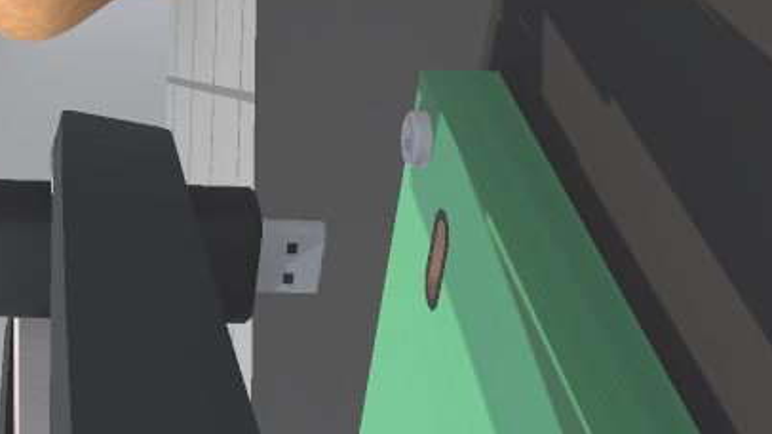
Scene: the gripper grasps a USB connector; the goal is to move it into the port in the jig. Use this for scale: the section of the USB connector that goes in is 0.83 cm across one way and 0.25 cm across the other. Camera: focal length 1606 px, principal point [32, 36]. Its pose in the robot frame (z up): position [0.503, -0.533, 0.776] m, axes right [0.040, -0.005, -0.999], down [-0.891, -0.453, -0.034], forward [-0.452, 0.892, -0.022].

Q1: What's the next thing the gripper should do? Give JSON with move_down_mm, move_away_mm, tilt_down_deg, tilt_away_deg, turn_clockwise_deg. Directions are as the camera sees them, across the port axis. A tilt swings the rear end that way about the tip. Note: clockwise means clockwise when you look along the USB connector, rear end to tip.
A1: {"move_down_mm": -0.1, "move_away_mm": 0.2, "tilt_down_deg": 0, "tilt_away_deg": 0, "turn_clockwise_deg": 0}

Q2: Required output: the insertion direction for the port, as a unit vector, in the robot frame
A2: [0.00, 0.00, -1.00]

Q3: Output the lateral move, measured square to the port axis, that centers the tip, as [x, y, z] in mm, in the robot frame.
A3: [0.0, 0.2, 0.0]

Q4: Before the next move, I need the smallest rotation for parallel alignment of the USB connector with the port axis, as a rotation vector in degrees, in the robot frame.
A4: [0, 0, 0]

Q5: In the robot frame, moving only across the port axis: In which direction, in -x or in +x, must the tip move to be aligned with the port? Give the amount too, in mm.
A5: 0.0 mm

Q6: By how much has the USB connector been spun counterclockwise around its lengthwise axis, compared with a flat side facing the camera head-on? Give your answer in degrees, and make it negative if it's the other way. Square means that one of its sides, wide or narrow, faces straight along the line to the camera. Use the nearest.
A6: -34
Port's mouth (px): [436, 259]
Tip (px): [321, 257]
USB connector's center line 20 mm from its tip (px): [124, 251]
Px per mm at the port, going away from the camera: 2.7
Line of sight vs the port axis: 74 degrees
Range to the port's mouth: 17.0 cm
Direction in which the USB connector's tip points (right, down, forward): [1.00, 0.03, 0.02]
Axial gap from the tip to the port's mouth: 11.9 mm
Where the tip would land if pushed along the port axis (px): [437, 261]
